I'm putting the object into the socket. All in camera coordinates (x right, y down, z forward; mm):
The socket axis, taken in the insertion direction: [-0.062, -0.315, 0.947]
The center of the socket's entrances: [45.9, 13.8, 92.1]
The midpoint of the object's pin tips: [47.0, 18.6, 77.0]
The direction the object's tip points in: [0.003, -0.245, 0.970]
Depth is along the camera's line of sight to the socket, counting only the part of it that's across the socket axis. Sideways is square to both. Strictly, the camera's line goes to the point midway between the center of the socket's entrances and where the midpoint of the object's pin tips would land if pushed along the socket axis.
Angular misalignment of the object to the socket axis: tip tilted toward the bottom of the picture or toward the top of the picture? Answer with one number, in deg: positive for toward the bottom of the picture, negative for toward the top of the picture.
0.9

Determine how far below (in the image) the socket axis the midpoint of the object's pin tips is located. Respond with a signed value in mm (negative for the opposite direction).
-0.3

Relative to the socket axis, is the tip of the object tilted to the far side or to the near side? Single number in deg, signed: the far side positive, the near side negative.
5.6
